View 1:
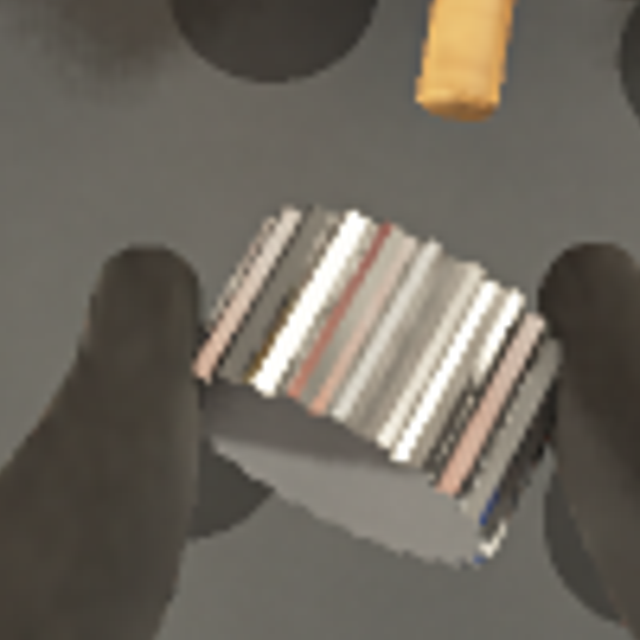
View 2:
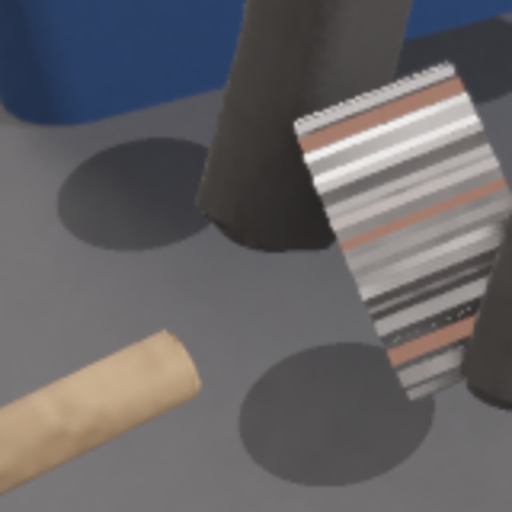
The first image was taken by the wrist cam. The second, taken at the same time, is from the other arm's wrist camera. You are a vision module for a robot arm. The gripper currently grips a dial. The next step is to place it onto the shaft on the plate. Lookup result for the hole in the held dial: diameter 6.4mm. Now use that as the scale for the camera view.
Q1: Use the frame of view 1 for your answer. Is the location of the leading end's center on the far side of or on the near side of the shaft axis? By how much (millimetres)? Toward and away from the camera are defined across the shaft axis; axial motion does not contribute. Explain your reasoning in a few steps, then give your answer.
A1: View 1: leading end at (416,312), shaft at (455,109)
View 2: leading end at (354,263), shaft at (184,361)
Let g be the gap along the axis, d the offset away from view 1's camera, and s the offset to the right in view 1
s ≈ -0.3 mm
In view 1 it looks 15.0 mm out along the axis: 0.96 g + 0.29 d = 15.0
In view 2 it looks -1.1 mm across the axis (down is positive): 0.7 d - 0.72 s = -1.1
Solving: g = 16.2 mm, d = -1.9 mm
Answer: 1.9 mm to the near side

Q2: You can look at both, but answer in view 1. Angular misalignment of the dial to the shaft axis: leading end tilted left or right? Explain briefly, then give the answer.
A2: Leading end at (416,312)
10 mm back along its center line: (353,427)
If it were straight, that would be at (392,446)
The difference has a component of 41.3 px left
At about 13.97 px/mm, that's 41.3 / 13.97 = 3.0 mm
Its tail end leans asin(3.0 / 10) = 17° that way, so its leading end points right
Answer: Right

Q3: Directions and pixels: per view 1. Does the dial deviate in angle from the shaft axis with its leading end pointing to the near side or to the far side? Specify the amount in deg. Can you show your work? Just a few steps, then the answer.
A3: If it were straight, the dial would be seen about 80° from end-on
It's seen about 69° from end-on
Its tail end leans 80 - 69 = 11° to the near side, so its leading end points to the far side
Answer: 11 deg to the far side
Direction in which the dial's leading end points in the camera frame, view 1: [0.48, -0.83, 0.29]
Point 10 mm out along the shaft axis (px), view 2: (291,309)
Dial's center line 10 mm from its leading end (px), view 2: (463,219)
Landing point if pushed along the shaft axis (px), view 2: (181,347)
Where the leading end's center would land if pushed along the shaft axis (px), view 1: (453,101)
